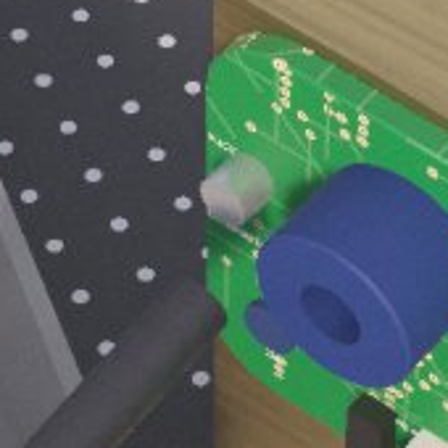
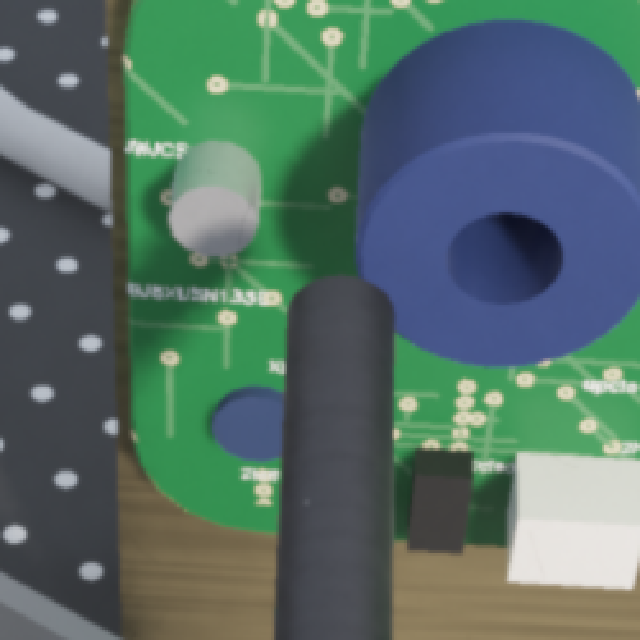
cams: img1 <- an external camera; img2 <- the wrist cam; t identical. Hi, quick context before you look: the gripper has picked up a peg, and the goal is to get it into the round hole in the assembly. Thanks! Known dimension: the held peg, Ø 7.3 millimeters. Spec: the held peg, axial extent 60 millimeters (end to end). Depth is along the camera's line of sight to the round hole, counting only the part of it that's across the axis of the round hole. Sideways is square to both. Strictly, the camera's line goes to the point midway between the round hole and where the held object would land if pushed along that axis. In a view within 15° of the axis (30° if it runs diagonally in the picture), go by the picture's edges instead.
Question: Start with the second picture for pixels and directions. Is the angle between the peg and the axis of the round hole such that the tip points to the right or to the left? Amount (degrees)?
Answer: left, 1°
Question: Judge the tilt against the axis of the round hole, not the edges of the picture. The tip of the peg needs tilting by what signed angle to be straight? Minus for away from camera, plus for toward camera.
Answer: -4°
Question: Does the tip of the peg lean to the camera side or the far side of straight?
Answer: It leans to the camera side, by 4°.
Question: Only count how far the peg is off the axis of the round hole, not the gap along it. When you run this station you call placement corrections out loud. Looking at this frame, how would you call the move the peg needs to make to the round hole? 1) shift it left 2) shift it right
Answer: 2
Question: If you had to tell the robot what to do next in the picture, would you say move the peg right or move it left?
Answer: I'd say move it right.
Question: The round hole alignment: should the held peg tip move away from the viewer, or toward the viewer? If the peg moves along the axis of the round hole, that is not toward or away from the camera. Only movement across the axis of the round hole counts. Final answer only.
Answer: away
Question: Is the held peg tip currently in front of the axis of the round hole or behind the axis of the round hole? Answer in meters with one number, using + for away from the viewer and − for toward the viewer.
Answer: -0.002
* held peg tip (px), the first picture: [200, 303]
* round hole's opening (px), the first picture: [330, 314]
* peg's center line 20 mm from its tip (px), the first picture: [83, 432]
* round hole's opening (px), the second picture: [504, 259]
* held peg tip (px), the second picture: [340, 315]
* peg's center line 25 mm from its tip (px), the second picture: [333, 607]
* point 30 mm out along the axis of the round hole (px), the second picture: [508, 575]
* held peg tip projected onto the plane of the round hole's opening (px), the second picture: [344, 238]
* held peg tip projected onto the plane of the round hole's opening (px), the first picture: [247, 257]
